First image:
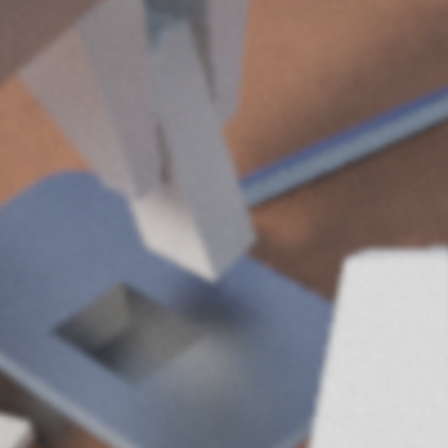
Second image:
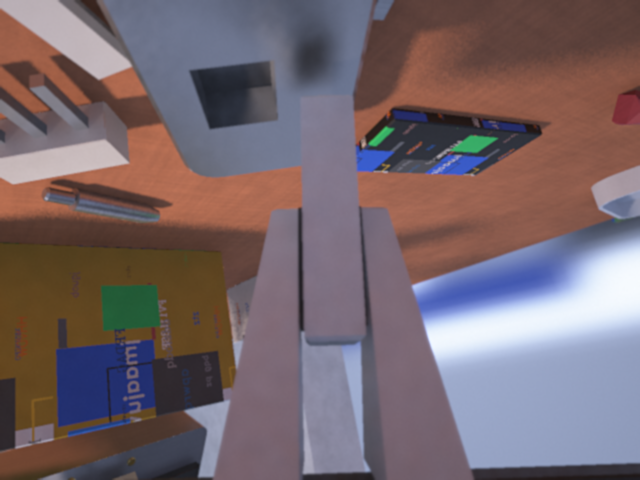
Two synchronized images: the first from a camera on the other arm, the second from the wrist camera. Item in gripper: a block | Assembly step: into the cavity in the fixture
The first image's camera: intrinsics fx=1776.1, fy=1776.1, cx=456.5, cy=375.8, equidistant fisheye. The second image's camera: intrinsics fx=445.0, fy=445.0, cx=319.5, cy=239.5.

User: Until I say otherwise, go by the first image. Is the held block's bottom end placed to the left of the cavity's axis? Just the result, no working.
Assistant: no
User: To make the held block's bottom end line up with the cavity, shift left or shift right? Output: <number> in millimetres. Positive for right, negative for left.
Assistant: -16.7
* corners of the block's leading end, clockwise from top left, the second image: (304, 95), (348, 95), (343, 131), (305, 132)
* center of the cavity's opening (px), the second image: (238, 98)
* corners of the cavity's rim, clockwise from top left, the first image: (48, 331), (121, 280), (209, 333), (135, 388)
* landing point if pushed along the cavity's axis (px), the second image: (320, 88)
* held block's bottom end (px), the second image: (325, 115)
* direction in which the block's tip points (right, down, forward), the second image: [-0.03, -0.96, 0.28]
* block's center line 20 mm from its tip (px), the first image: (175, 170)
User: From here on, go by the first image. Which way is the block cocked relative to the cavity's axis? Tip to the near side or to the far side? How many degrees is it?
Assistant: 5° to the far side
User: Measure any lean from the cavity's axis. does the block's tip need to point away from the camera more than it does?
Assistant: no
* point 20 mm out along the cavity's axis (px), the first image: (110, 249)
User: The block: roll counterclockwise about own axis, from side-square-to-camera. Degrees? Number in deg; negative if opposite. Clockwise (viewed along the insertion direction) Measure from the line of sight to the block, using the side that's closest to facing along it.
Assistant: 33
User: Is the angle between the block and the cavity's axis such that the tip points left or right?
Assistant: right
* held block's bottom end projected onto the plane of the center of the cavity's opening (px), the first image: (207, 276)
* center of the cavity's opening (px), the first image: (128, 332)
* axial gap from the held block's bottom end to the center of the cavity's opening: 7.5 mm
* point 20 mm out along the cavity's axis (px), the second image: (250, 172)
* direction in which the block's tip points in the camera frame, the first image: [0.14, 0.63, 0.76]
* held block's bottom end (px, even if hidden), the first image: (202, 246)
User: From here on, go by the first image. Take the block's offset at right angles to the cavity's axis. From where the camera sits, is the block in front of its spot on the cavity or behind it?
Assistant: behind
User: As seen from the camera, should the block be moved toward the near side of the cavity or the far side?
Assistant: near
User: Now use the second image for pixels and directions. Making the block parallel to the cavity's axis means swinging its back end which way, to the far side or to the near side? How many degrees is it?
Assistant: 1° to the far side
